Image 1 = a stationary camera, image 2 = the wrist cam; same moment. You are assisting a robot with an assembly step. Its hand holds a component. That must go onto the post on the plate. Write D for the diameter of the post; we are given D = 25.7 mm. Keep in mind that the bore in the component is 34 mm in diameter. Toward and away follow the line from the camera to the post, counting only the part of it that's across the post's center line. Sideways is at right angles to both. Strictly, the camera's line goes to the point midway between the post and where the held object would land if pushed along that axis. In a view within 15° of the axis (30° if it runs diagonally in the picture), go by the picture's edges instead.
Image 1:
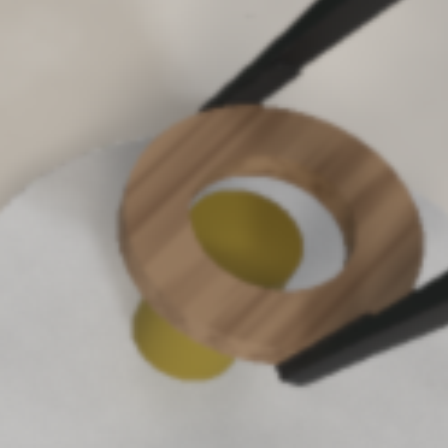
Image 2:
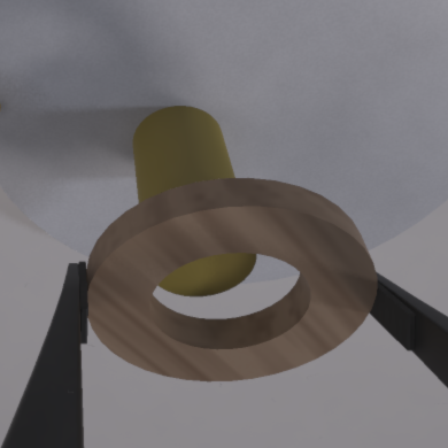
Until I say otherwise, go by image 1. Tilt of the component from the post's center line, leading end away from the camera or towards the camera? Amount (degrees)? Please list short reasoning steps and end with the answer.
If it were straight, the component would be seen about 40° from end-on
It's seen about 38° from end-on
Its tail end leans 40 - 38 = 2° towards the camera, so its leading end points away from the camera
So: 2° away
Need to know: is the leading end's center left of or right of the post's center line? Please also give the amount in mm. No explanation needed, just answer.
3.6 mm right
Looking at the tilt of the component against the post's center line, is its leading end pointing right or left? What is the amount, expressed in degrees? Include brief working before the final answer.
Leading end at x=262, y=241
10 mm back along its center line: x=276, y=214
If it were straight, that would be at x=279, y=214
The difference has a component of 2.2 px left
At about 5.01 px/mm, that's 2.2 / 5.01 = 0.4 mm
Its tail end leans asin(0.4 / 10) = 2° that way, so its leading end points right
So: 2° right
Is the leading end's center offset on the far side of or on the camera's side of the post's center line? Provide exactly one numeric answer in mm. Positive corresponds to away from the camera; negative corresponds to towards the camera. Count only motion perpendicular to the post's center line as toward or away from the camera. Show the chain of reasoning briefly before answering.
Image 1: leading end at x=262, y=241, post at x=244, y=237
Image 2: leading end at x=223, y=273, post at x=200, y=260
Let g be the gap along the axis, d the offset away from image 1's camera, and s the offset to the right in image 1
s ≈ 3.6 mm
In image 1 it looks 1.0 mm out along the axis: 0.64 g + 0.77 d - 0.01 s = 1.0
In image 2 it looks 3.5 mm out along the axis: 0.78 g - 0.51 d - 0.37 s = 3.5
Solving: g = 4.6 mm, d = -2.5 mm
So: -2.5
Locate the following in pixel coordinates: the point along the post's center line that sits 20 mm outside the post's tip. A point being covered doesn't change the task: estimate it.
x=278, y=182
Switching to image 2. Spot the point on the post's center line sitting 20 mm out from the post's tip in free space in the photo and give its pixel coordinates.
x=216, y=341
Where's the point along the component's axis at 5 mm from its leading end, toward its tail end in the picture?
x=227, y=294
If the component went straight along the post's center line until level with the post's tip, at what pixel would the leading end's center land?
x=219, y=256
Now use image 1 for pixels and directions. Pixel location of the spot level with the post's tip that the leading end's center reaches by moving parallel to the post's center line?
x=254, y=253
